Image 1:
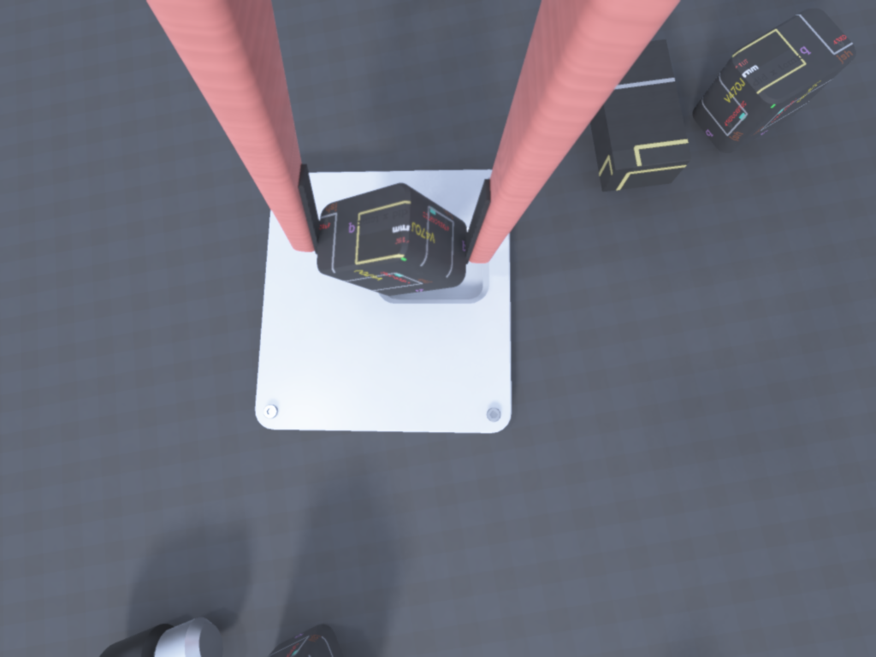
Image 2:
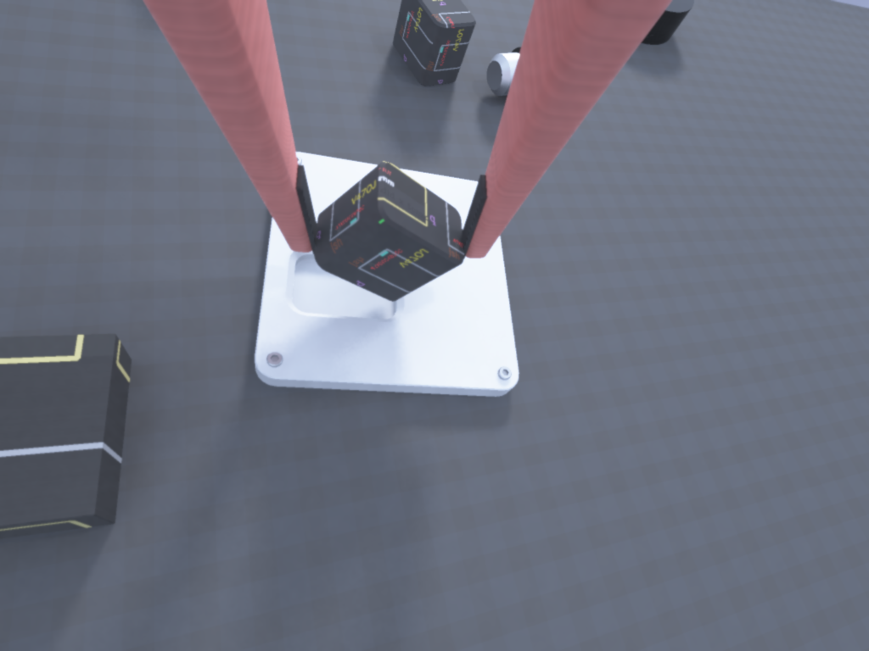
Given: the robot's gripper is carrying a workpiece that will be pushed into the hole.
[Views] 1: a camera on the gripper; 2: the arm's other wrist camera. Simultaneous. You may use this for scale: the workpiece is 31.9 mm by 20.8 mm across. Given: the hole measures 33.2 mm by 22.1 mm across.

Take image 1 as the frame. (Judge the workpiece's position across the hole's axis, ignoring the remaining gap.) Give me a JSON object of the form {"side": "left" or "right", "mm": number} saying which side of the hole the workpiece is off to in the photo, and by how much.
{"side": "left", "mm": 2.3}
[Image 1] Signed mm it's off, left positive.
2.3 mm
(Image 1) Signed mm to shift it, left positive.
-2.3 mm
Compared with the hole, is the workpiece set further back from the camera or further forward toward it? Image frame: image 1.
Further forward
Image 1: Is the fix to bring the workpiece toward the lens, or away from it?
Away from the lens, 1.2 mm.
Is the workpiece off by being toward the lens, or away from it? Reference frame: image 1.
Toward the lens, 1.2 mm.
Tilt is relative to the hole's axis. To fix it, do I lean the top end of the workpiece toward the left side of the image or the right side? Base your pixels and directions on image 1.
Right side
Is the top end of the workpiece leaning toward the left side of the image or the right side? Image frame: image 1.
Left side
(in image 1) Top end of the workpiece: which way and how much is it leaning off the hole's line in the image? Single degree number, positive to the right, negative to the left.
-29°
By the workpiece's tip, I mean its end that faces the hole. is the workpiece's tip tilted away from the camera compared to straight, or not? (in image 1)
no
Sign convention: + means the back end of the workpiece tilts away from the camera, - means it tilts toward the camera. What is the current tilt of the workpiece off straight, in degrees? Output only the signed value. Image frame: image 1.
+9
